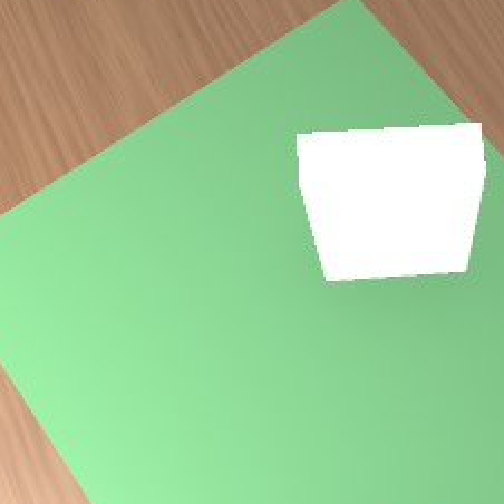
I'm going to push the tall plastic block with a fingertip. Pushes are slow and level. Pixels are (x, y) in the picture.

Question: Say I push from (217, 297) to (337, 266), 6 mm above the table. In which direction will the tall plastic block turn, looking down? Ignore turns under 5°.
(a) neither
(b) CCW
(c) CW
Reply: a
